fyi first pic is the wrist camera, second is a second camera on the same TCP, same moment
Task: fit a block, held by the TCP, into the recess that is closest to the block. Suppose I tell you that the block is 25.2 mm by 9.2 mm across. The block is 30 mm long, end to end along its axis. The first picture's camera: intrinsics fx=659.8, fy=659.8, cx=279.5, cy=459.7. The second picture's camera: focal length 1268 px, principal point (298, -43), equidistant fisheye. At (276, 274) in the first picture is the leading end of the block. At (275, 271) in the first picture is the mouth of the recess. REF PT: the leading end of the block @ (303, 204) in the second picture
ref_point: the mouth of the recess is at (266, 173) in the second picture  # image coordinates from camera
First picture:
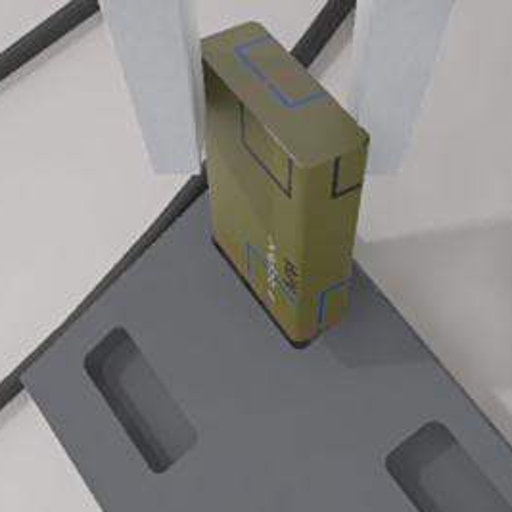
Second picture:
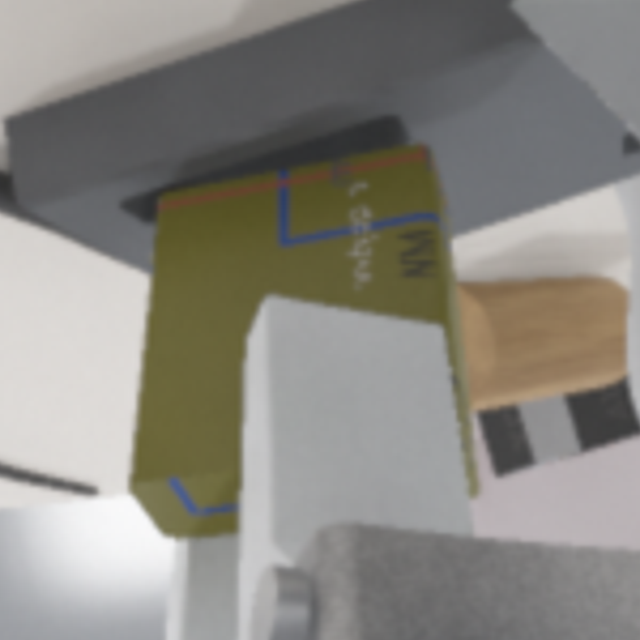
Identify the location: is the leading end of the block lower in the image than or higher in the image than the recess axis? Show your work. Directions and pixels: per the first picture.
Leading end at (276, 274), recess at (275, 271)
Gap along the axis ≈ 3.9 mm
Pushed straight in, it lands at (285, 282)
Its miss has a component of 11.7 px down in the image
Scale that way ≈ 6.12 px/mm
Offset = 11.7 / 6.12 = 1.9 mm
Answer: lower
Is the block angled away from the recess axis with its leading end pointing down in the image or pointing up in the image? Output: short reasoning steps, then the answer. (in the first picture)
Leading end at (276, 274)
30 mm back along its center line: (278, 93)
If it were straight, that would be at (182, 191)
The difference has a component of 100.5 px up in the image
At about 8.6 px/mm, that's 100.5 / 8.6 = 11.7 mm
Its rear end leans asin(11.7 / 30) = 23° that way, so its leading end points down in the image
Answer: down
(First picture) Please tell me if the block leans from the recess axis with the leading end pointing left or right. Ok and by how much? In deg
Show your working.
Leading end at (276, 274)
30 mm back along its center line: (278, 93)
If it were straight, that would be at (182, 191)
The difference has a component of 81.3 px right
At about 8.22 px/mm, that's 81.3 / 8.22 = 9.9 mm
Its rear end leans asin(9.9 / 30) = 19° that way, so its leading end points left
Answer: left, 19°
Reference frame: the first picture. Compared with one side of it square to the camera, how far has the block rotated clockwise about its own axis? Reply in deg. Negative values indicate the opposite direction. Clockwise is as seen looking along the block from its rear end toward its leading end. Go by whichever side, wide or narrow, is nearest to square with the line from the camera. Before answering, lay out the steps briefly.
Across its leading end, its midline runs from (251, 286) to (301, 262)
Square to the camera, that would run from (247, 274) to (306, 274)
So it's rolled about 32° counterclockwise
Answer: -32
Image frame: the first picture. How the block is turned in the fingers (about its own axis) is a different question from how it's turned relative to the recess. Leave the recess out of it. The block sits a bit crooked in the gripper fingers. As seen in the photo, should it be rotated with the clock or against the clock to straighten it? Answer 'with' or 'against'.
with
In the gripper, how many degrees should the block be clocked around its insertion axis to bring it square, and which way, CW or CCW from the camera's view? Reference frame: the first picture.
32° CW
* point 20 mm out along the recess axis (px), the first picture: (222, 224)
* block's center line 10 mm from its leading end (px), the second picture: (303, 288)
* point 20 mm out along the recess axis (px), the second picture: (322, 382)
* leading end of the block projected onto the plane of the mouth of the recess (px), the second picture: (292, 164)
